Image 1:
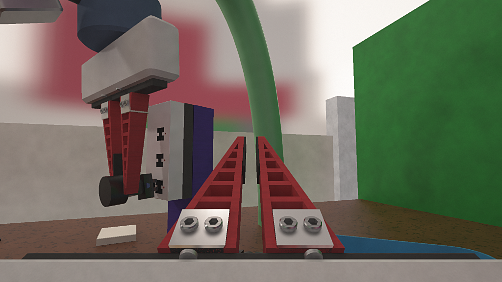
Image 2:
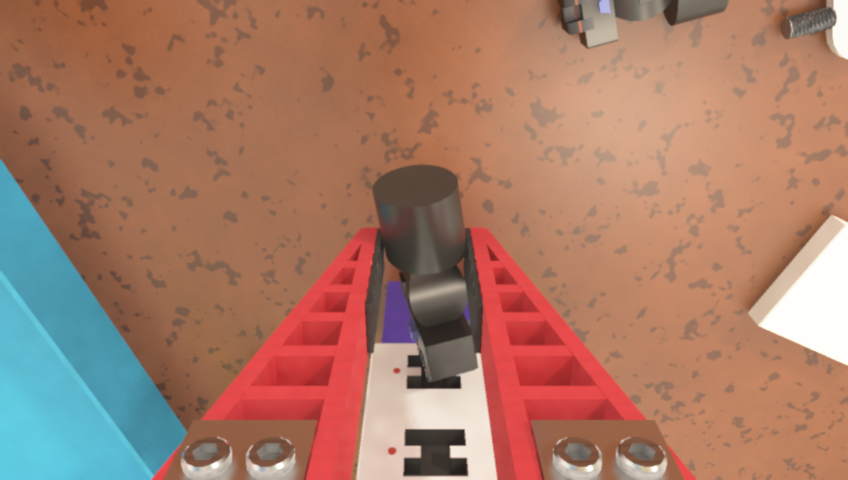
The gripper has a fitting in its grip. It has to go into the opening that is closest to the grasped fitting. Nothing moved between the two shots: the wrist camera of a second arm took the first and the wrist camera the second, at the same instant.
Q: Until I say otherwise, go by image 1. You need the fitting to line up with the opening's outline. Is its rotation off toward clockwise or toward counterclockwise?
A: It's off toward counterclockwise.
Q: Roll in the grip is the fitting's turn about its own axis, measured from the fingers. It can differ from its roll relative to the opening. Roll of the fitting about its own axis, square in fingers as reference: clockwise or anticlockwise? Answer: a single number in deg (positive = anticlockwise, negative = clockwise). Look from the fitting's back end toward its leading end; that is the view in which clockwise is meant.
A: 12
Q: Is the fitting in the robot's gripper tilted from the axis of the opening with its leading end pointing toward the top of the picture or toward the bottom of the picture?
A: Up
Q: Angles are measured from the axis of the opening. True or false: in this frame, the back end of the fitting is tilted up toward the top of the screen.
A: False
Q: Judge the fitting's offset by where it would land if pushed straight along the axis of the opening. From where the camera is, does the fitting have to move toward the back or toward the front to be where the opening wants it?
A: front
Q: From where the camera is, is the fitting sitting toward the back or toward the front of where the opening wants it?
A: back
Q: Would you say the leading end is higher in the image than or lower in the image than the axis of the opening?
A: Higher
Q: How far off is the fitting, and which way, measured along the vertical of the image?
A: 2.1 mm toward the top
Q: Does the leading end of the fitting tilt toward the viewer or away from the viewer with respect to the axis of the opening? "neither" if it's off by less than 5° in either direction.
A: Away
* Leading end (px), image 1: (153, 185)
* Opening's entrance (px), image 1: (158, 186)
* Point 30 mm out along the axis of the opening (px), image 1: (131, 189)
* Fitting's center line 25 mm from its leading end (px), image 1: (132, 188)
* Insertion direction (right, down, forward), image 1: [0.63, 0.06, 0.78]
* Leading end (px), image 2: (446, 362)
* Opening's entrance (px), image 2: (433, 371)
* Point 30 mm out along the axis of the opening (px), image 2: (434, 277)
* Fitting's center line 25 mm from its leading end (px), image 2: (432, 283)
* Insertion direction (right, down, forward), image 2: [0.00, 0.89, 0.46]
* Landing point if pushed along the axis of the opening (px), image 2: (446, 375)
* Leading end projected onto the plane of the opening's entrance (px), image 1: (157, 185)
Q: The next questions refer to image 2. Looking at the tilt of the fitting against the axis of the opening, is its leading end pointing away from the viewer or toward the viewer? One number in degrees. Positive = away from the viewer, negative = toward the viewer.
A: -1
